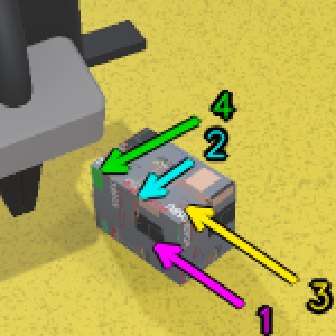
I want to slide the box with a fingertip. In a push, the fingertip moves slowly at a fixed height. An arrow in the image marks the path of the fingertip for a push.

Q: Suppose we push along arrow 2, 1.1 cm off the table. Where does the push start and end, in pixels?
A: From (189, 162) to (143, 194)

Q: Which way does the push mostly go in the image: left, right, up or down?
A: left

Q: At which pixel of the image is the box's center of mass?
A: (163, 205)

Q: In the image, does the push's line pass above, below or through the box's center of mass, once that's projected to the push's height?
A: Above it

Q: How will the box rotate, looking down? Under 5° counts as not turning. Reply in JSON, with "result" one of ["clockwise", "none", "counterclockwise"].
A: {"result": "counterclockwise"}
